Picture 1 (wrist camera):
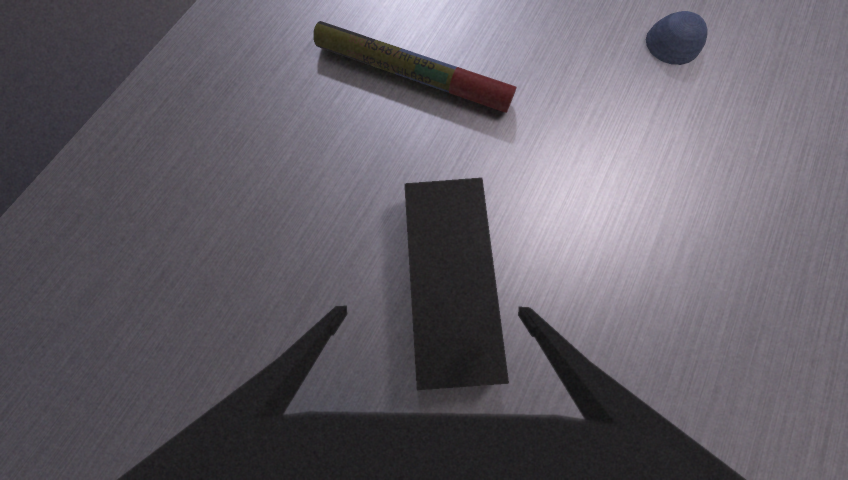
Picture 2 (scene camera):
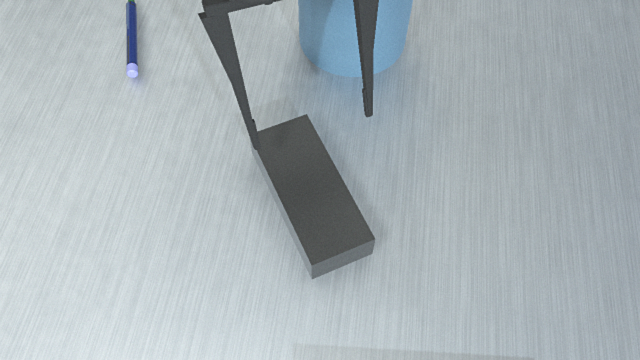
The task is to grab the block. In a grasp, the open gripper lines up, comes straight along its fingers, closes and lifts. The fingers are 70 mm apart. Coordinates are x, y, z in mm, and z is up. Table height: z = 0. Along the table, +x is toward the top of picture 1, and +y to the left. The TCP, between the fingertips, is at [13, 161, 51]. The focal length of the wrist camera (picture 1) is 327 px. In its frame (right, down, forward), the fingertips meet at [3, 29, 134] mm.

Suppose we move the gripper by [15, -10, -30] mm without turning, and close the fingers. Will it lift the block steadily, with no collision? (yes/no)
yes

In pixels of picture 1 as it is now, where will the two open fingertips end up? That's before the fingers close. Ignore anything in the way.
[382, 282] and [520, 283]
